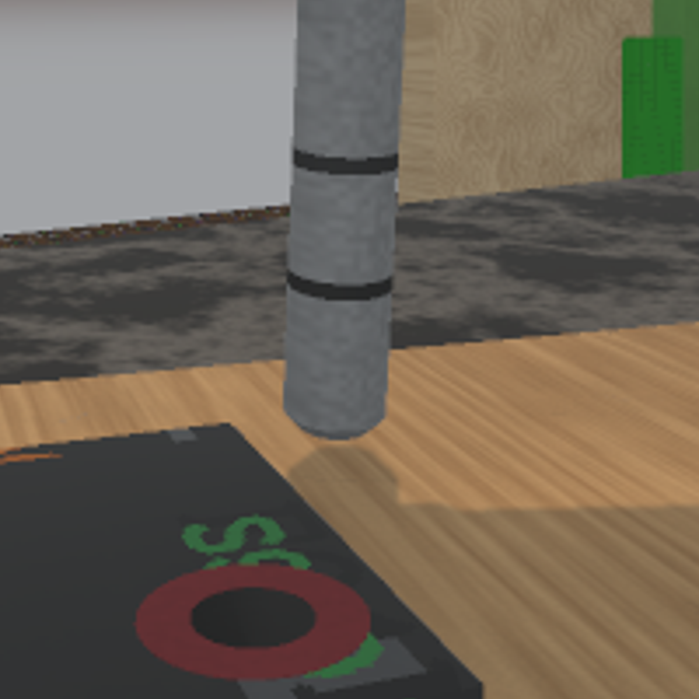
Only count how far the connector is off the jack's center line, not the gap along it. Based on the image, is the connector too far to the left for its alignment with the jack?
No
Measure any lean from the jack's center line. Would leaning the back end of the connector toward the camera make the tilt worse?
Yes
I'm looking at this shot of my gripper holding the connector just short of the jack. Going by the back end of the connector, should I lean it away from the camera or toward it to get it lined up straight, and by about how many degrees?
Away from the camera, 5.6°
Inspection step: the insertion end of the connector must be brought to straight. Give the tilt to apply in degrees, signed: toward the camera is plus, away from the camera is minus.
5.6°
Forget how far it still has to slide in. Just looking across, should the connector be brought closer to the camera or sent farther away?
closer
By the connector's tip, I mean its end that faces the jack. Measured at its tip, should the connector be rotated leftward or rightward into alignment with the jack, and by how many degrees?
Rightward, 2.5°
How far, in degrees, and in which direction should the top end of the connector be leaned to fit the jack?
2.5° to the left
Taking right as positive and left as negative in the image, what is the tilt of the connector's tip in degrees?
-2.5°
